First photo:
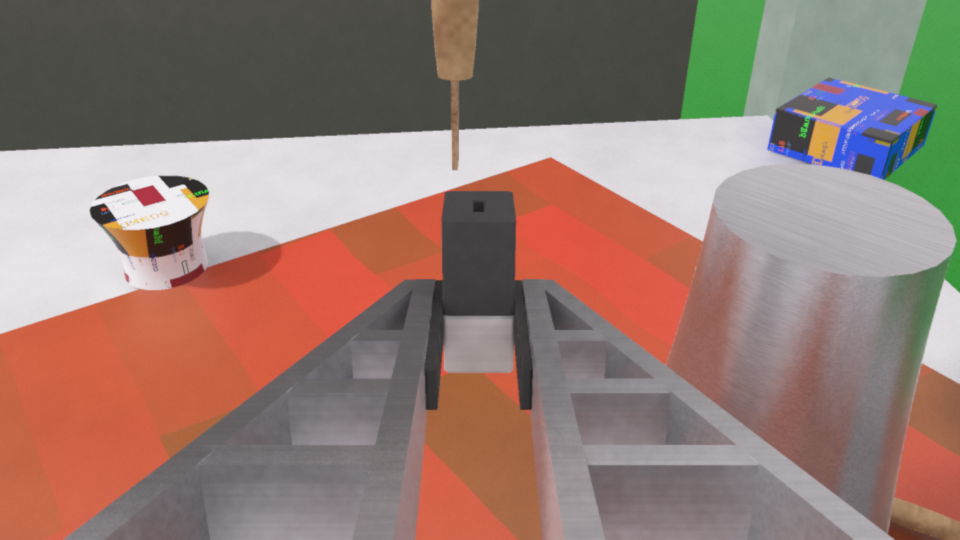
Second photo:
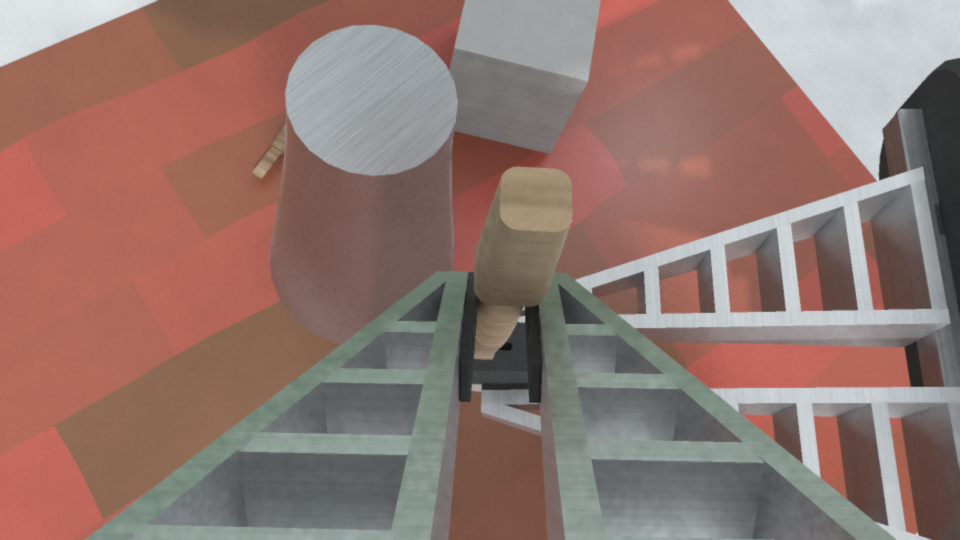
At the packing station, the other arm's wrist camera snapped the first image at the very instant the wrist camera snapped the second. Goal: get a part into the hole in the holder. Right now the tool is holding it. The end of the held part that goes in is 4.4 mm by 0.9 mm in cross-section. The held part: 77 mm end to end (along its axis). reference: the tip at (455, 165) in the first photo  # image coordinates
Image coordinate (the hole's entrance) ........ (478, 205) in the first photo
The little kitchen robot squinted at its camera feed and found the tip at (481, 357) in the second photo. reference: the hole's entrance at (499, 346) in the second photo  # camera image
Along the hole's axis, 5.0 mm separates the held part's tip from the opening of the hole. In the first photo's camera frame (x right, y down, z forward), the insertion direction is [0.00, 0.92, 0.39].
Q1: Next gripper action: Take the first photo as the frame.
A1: Tilt the part's back end 6° away from the camera, pivoting on its tip. Move the part 3.4 mm right and 3.6 mm toward the camera. Then push it straight in.

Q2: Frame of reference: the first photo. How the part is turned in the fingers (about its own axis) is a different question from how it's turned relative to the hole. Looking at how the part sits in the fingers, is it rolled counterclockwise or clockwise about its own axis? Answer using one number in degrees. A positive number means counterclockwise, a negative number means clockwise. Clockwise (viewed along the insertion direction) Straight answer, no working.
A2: 0
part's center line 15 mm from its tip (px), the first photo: (455, 62)
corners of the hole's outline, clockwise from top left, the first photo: (473, 200), (483, 200), (484, 211), (473, 211)
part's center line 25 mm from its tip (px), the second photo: (493, 323)
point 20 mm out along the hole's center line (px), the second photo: (499, 321)
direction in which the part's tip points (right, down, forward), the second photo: [-0.08, 0.33, 0.94]
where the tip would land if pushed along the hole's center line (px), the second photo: (482, 362)
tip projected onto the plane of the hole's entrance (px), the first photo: (455, 198)

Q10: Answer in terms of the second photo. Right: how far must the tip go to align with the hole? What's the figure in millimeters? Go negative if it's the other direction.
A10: 3.6

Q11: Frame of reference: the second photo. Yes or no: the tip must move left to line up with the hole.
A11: no
